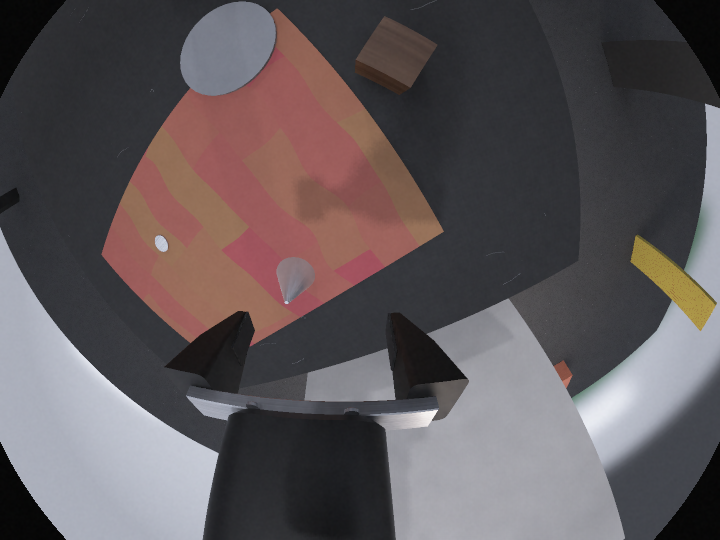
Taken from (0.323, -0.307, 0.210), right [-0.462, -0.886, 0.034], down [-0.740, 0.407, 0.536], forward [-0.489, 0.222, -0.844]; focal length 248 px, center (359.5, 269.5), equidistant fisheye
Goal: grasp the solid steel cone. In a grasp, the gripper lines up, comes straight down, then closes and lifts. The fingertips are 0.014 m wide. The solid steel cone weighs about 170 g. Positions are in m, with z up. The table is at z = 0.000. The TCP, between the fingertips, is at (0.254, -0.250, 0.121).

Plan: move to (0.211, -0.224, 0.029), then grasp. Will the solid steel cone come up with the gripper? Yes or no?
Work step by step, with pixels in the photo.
Open fingertips: (292, 291) and (367, 291)
Their height above the table: 0.029 m
Way in: a finger hits the solid steel cone at (288, 303).
Answer: No
